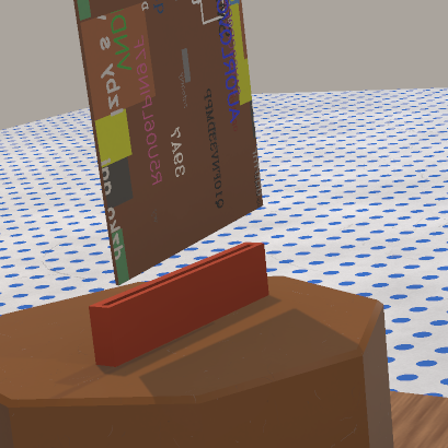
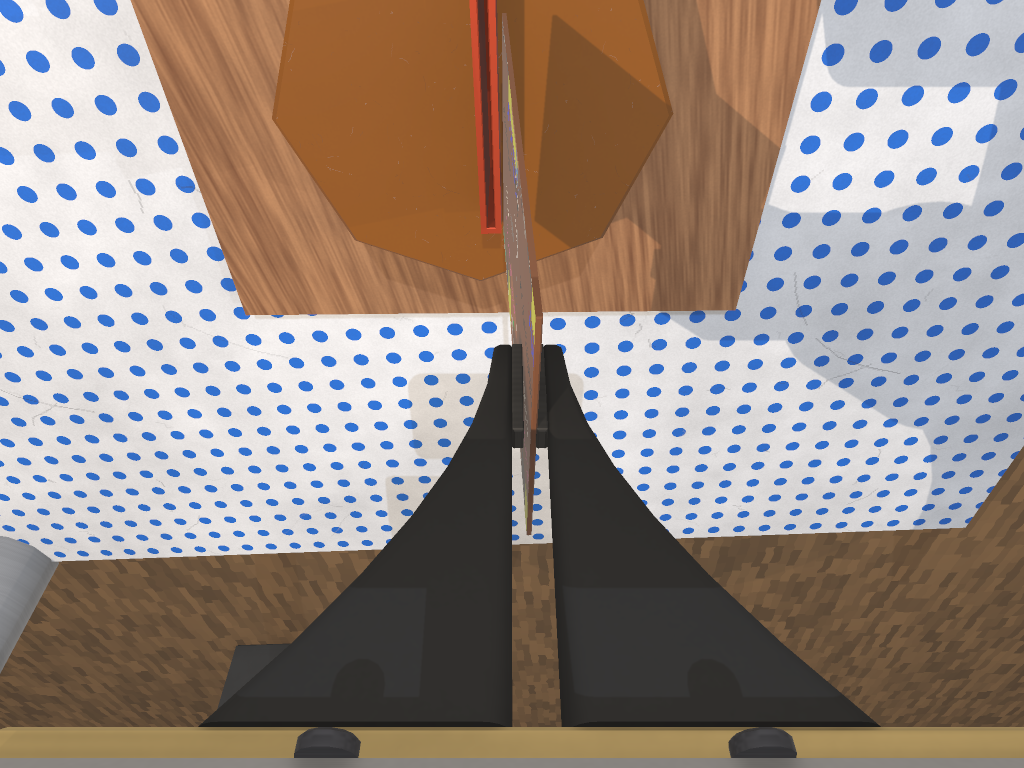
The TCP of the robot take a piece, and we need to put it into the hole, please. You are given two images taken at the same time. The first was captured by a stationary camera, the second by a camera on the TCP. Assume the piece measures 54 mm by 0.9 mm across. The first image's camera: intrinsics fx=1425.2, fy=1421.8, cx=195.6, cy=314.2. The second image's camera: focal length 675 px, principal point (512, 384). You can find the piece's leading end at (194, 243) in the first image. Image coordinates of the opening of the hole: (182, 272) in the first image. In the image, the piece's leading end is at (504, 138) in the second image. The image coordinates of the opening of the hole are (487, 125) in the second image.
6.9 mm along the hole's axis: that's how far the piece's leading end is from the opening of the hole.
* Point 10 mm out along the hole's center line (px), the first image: (177, 228)
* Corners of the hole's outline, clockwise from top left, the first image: (100, 304), (246, 244), (253, 244), (108, 304)
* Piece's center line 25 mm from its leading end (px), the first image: (180, 133)
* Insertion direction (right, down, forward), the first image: [0.10, 0.96, 0.26]
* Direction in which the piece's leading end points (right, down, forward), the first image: [0.12, 0.92, 0.36]
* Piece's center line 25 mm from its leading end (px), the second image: (510, 203)
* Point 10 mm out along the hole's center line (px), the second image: (486, 144)
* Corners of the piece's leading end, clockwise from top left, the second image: (501, 20), (506, 20), (507, 229), (503, 229)
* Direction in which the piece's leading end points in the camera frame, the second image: [-0.06, -0.77, 0.64]
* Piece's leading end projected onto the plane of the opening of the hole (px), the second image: (505, 125)
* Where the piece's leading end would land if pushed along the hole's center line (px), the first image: (197, 273)

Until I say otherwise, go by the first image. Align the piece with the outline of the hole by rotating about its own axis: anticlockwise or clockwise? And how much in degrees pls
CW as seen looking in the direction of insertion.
1° anticlockwise

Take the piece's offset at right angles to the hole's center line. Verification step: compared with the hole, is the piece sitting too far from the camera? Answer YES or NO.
NO

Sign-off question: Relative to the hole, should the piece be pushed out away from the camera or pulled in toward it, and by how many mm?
Out away from the camera, 3 mm

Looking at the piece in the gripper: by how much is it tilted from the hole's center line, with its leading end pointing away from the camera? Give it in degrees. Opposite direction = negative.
6

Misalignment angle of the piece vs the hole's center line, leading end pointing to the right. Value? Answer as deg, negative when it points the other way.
1
